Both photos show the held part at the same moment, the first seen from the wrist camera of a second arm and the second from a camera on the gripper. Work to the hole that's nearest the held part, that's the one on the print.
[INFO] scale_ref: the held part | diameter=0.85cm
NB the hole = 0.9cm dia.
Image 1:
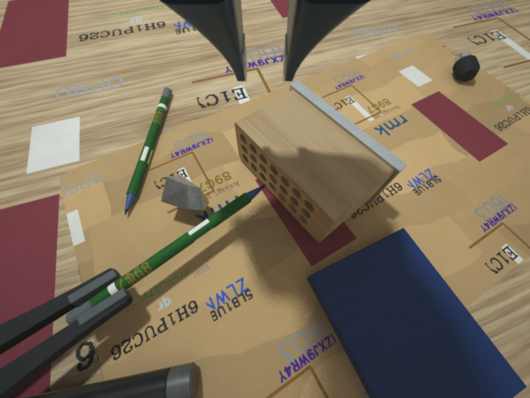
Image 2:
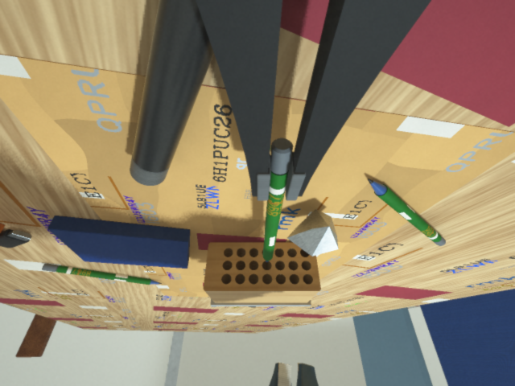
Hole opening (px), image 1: (273, 179)
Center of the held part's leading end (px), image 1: (265, 184)
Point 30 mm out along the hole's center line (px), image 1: (241, 201)
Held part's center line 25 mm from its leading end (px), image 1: (239, 203)
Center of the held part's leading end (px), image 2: (266, 262)
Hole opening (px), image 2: (266, 265)
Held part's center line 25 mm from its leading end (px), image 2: (268, 252)
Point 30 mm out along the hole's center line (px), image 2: (268, 254)
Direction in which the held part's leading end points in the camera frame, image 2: [-0.01, 0.56, 0.83]
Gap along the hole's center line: 7.1 mm
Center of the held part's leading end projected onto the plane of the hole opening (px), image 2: (266, 264)
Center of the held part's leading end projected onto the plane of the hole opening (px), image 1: (273, 179)
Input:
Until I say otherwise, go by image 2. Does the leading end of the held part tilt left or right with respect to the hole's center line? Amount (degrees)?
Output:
0°
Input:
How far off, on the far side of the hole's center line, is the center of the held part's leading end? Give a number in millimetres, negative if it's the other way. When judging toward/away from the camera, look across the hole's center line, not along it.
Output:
0.6
